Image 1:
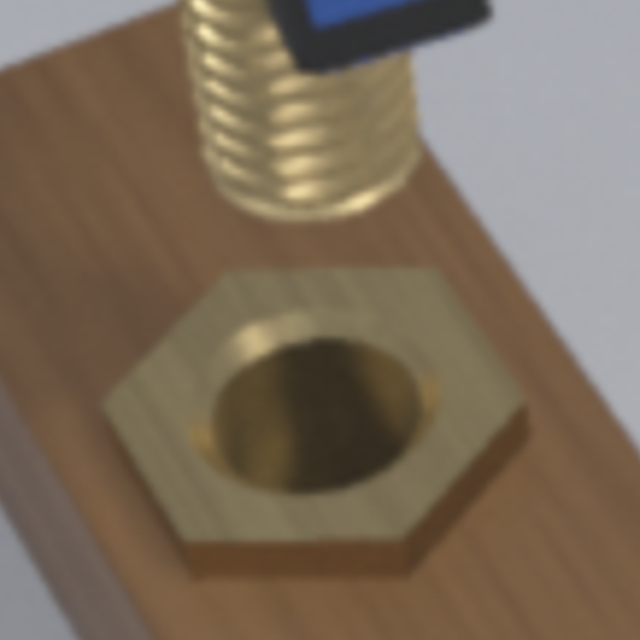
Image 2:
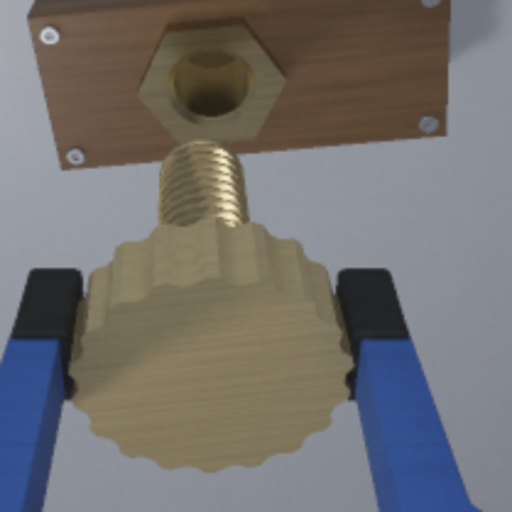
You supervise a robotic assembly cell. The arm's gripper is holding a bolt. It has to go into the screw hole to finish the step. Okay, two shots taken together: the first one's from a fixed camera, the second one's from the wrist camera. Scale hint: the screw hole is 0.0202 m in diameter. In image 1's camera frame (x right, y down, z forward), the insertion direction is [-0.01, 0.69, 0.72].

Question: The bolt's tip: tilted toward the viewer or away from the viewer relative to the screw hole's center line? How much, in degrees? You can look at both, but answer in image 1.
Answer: Toward, 2.3°
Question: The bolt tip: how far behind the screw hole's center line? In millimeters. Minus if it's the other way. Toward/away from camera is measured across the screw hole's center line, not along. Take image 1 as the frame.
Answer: -1.9
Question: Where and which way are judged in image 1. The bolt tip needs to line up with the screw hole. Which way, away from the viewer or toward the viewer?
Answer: Away
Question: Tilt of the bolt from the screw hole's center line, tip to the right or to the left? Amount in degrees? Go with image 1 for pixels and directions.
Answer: Left, 1.8°
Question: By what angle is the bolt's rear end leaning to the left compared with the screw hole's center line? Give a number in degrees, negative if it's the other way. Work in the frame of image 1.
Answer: -1.8
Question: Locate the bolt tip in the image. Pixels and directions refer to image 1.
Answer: [314, 153]
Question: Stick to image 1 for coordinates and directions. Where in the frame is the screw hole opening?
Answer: [313, 401]
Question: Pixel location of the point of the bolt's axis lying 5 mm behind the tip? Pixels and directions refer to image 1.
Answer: [308, 112]
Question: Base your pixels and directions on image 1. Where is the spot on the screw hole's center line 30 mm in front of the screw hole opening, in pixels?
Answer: [270, 184]
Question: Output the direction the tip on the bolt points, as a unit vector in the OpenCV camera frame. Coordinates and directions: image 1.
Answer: [-0.03, 0.72, 0.69]
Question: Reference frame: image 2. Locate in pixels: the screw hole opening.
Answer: [211, 88]
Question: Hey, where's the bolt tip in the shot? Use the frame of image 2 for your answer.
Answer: [201, 173]
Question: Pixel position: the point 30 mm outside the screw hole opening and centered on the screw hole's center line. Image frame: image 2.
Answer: [212, 147]
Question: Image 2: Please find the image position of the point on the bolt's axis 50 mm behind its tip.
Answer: [209, 337]
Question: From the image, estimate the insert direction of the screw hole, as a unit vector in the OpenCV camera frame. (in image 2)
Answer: [0.00, -0.45, 0.89]
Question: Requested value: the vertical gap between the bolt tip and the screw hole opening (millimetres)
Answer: 34.8 mm
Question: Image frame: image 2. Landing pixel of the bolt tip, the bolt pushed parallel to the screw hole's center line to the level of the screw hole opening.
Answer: [201, 101]
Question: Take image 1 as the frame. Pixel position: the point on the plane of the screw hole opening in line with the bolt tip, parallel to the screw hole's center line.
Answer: [362, 406]
